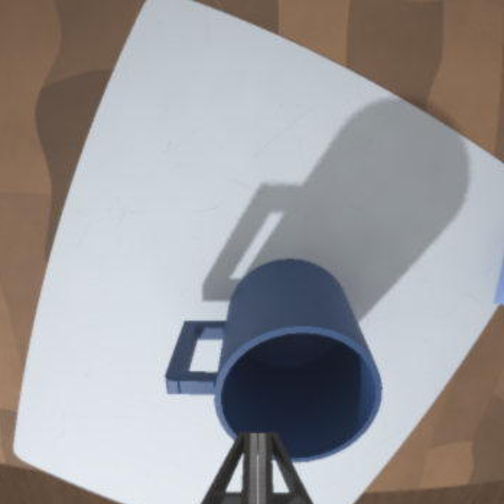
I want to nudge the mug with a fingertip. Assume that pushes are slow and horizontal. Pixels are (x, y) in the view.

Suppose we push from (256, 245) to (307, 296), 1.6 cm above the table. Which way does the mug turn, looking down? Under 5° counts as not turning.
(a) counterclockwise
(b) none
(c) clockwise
c
